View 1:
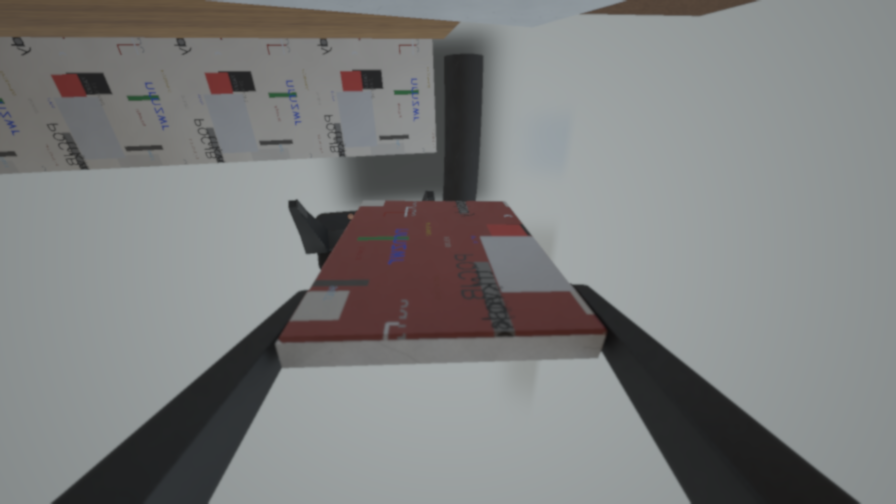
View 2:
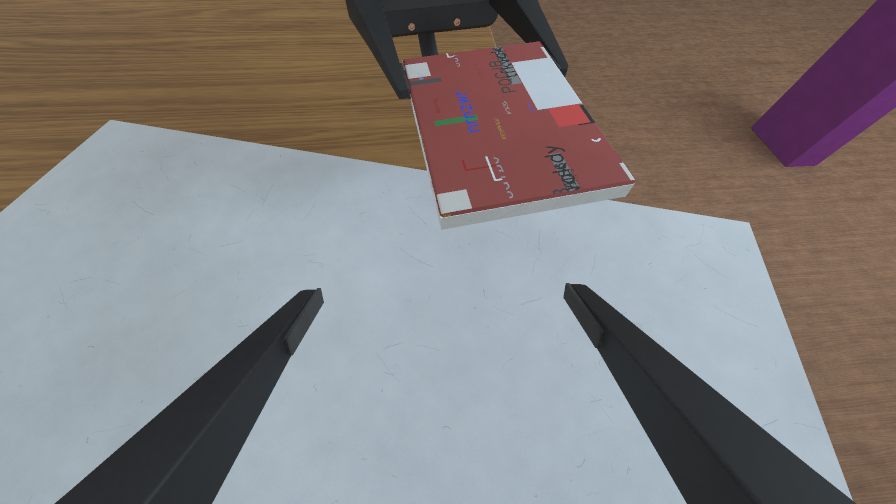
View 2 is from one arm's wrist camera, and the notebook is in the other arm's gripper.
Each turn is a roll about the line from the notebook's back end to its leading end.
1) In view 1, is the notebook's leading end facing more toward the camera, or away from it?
away

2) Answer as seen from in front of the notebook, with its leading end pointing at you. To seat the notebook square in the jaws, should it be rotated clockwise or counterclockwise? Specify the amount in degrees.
2° clockwise
